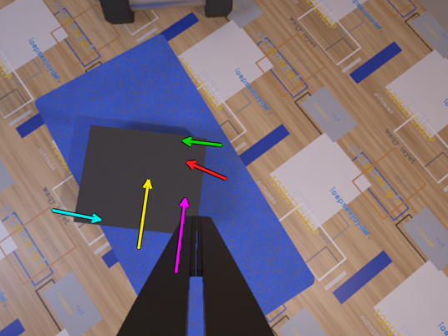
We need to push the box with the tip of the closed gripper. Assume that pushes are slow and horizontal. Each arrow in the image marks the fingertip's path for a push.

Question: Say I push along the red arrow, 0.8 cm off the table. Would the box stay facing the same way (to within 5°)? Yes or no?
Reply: No
